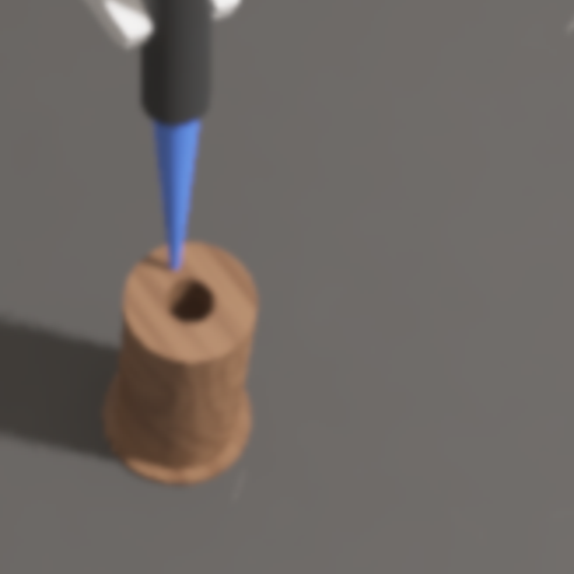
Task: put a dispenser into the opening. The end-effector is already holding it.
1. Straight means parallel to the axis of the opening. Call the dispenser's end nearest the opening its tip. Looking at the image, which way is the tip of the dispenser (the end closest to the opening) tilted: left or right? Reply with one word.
right
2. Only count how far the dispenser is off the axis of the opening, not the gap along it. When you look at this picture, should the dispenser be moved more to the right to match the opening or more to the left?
right
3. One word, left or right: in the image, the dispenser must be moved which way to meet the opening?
right
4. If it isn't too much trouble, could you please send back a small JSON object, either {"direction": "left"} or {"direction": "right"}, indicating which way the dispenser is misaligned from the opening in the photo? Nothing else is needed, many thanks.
{"direction": "left"}
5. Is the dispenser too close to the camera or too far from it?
Too far
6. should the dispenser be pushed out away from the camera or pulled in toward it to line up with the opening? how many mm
pulled in toward the camera, 5 mm
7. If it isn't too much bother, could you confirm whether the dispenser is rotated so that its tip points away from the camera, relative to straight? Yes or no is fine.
No
